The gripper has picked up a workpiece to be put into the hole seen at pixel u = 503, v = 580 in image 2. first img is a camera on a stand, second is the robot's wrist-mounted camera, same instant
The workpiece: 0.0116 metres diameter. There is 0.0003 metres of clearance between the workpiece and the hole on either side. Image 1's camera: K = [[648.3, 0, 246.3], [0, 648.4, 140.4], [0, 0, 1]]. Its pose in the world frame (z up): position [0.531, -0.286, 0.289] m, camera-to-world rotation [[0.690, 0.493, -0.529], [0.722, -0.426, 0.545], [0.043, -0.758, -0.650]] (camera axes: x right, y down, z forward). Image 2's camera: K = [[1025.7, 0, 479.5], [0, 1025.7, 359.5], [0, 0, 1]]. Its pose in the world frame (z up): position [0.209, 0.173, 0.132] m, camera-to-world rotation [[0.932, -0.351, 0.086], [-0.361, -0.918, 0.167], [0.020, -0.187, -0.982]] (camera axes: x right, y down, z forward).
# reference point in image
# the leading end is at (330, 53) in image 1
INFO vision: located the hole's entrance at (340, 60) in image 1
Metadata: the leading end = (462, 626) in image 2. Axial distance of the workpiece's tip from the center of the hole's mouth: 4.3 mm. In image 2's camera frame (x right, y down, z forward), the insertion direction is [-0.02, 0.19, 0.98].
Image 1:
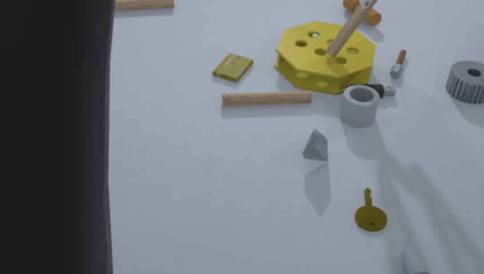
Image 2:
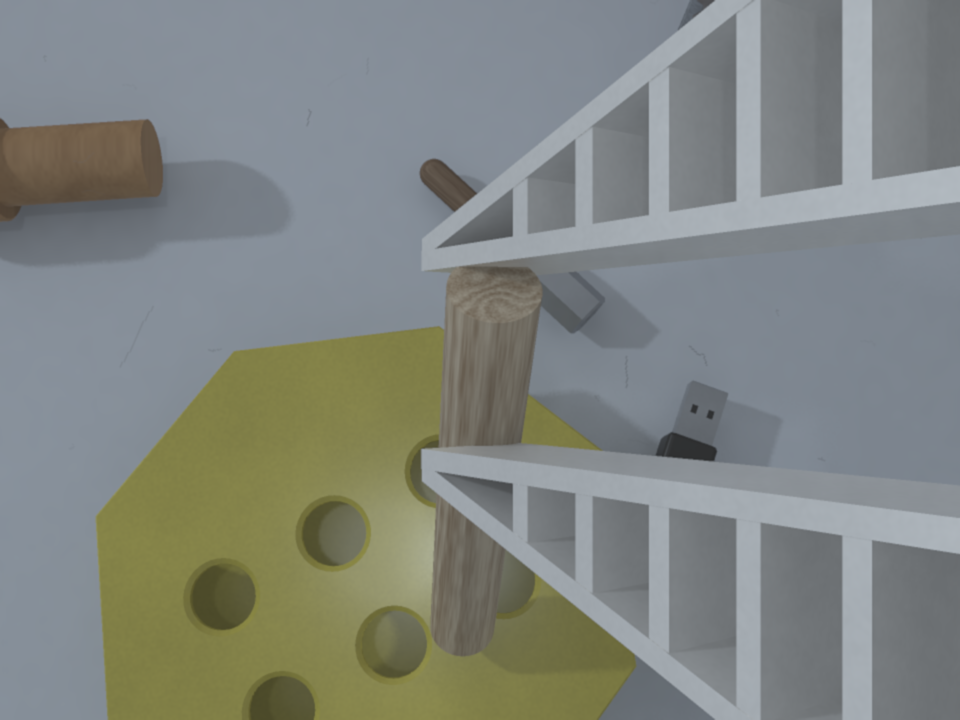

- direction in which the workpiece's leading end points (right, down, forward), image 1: [-0.53, 0.74, 0.42]
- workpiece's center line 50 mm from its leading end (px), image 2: (478, 461)
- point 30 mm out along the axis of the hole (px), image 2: (511, 584)
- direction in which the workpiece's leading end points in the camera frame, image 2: [-0.06, 0.67, 0.74]
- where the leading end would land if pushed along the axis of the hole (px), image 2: (462, 624)
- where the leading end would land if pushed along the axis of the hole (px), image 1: (329, 57)
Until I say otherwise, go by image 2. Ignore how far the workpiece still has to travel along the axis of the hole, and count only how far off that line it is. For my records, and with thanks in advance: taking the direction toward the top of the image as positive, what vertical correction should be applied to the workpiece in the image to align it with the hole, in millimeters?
+8.1 mm
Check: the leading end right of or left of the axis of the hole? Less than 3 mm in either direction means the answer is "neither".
left
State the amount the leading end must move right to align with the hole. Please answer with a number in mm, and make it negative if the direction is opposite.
+7.7
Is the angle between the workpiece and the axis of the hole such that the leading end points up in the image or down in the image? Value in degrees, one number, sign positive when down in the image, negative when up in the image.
+31
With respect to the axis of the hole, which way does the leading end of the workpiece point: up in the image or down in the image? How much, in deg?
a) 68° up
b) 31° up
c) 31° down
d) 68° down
c
